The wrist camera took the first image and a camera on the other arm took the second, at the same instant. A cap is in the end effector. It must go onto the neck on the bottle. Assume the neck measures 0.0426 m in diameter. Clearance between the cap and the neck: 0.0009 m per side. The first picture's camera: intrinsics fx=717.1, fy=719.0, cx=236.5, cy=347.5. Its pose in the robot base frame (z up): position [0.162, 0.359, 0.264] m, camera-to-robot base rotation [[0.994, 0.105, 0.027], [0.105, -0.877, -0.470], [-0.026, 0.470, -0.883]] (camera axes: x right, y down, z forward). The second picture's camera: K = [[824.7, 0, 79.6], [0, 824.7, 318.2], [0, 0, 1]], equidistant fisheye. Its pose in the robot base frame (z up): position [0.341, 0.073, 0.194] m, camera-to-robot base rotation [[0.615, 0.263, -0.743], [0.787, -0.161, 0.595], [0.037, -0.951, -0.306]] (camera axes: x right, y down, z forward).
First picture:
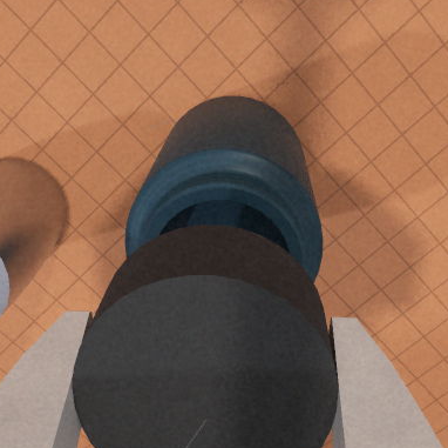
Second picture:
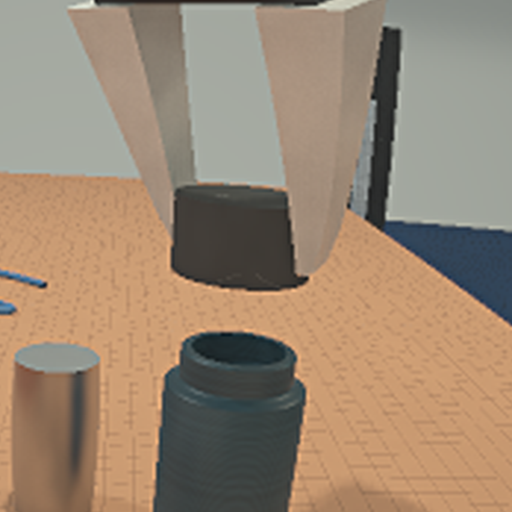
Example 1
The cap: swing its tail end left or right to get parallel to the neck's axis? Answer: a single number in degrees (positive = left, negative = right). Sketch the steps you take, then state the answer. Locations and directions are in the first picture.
Leading end at [212, 332]
20 mm back along its center line: [207, 379]
If it were straight, that would be at [207, 379]
The difference has a component of 0.0 px right
At about 5.18 px/mm, that's 0.0 / 5.18 = 0.0 mm
Its tail end leans asin(0.0 / 20) = 0° that way
So: 0

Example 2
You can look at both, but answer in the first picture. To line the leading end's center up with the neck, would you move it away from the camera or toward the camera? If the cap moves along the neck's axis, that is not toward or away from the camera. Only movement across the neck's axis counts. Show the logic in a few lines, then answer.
The first picture: leading end at [212, 332], neck at [221, 267]
The second picture: leading end at [239, 272], neck at [239, 348]
Let g be the gap along the axis, d the offset away from the first picture's camera, and s the offset to the right in the first picture
s ≈ -0.1 mm
In the first picture it looks 14.1 mm out along the axis: 0.37 g + 0.93 d = 14.1
In the second picture it looks 26.6 mm out along the axis: 0.94 g - 0.25 d - 0.21 s = 26.6
Solving: g = 29.2 mm, d = 3.5 mm
So: Toward
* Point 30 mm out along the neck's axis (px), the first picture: [215, 319]
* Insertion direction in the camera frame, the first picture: [0.03, -0.47, 0.88]
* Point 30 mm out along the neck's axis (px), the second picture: [247, 268]
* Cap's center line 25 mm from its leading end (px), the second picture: [245, 201]
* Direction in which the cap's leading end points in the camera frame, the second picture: [-0.04, 0.95, 0.31]
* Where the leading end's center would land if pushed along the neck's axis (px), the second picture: [232, 350]
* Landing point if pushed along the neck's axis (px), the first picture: [219, 280]
